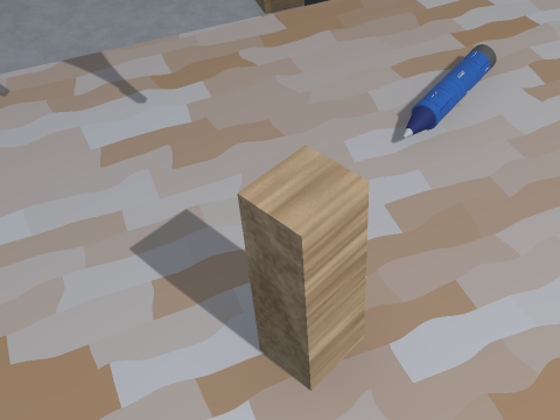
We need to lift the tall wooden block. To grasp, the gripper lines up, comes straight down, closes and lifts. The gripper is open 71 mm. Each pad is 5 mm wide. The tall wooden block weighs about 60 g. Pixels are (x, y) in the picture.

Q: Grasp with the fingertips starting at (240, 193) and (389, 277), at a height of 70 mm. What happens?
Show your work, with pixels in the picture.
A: Way in: clear.
The fingers overlap it by 25 mm from their tips.
Width at the pads: 30 mm
Once gripped, the pads press on it about 5° from head-on.
Weight: about 60 g
Center of mass: (308, 274), 2 mm horizontally from the middle of where it's gripped
The pads can hold that.
Answer: It's held firmly, and lifts cleanly.
